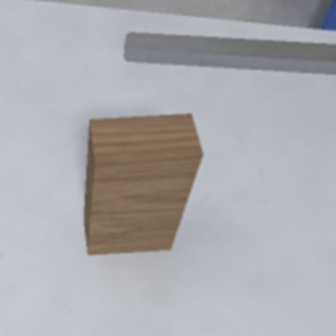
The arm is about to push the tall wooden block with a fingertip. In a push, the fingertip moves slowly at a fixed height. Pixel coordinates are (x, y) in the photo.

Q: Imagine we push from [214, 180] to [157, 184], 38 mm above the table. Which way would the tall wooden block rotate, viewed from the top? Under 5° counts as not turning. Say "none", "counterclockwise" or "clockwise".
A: counterclockwise
